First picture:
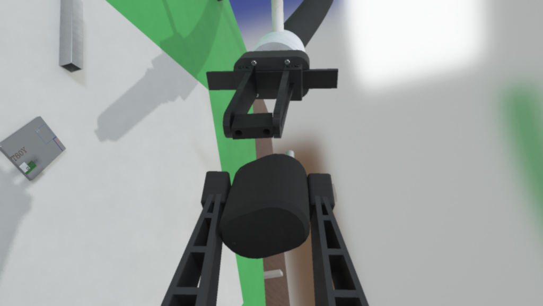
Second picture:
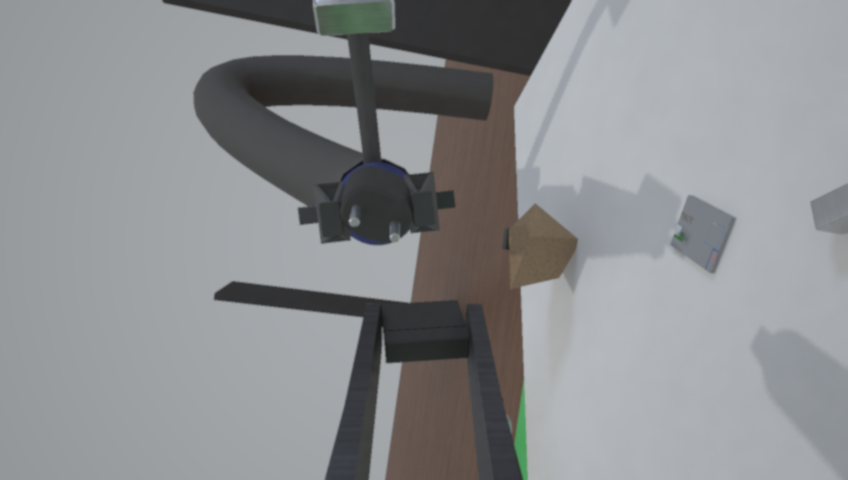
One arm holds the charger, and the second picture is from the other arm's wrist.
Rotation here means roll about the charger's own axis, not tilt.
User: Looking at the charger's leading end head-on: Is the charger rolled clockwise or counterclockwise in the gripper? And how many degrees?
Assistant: Clockwise, 28°
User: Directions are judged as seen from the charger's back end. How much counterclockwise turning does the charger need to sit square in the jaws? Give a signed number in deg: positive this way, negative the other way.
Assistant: -28
